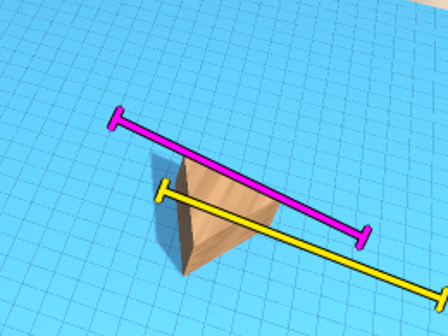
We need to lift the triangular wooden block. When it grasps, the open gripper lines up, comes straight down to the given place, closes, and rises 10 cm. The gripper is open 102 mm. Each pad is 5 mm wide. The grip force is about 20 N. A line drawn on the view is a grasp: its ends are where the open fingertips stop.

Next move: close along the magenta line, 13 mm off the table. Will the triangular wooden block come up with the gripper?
No
